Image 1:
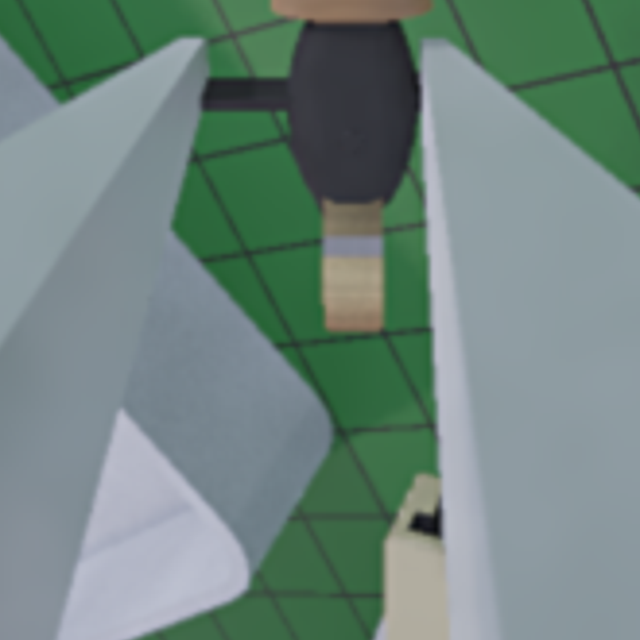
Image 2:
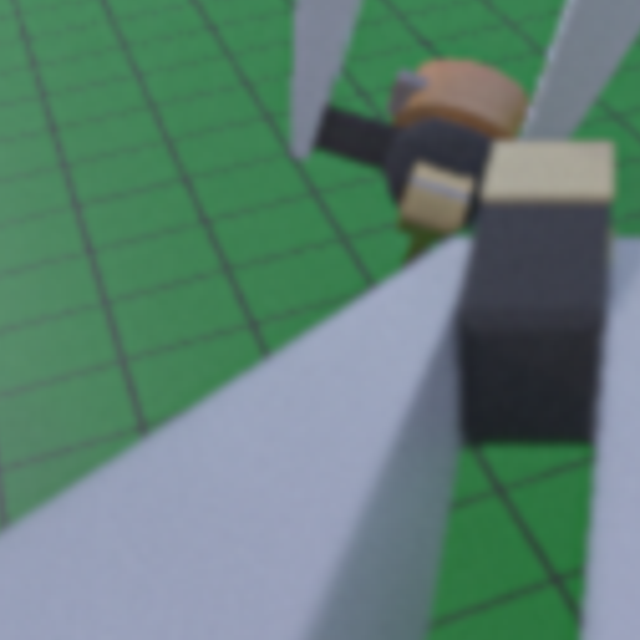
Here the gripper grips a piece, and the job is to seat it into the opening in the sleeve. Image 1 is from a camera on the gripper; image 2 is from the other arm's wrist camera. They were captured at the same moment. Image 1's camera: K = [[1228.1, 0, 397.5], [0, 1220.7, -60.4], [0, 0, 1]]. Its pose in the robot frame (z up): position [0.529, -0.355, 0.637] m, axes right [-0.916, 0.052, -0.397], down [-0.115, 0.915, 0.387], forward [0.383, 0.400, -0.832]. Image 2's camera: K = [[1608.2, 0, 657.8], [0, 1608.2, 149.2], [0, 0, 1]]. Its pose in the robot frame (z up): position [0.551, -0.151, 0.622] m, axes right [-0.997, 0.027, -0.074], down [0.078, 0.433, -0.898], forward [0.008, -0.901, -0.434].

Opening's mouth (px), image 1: [451, 514]
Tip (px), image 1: [354, 318]
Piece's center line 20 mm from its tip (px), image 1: [353, 127]
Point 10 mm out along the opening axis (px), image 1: [452, 418]
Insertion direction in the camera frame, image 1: [0.00, 0.96, 0.26]
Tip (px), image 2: [419, 248]
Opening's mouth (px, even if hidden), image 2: [555, 194]
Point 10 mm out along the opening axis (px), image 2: [560, 157]
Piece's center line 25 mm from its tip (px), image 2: [448, 164]
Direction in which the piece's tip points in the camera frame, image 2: [0.02, 0.29, -0.96]
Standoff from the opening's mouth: 11.9 mm
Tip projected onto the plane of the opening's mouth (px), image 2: [401, 299]
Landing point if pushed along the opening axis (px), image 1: [355, 423]

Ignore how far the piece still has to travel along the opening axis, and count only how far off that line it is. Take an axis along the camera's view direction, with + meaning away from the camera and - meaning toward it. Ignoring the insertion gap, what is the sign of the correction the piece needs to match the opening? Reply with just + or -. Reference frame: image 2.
-

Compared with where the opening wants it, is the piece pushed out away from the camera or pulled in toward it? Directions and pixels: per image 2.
Pushed out

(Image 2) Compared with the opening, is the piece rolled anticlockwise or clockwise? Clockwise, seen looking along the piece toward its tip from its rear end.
Anticlockwise
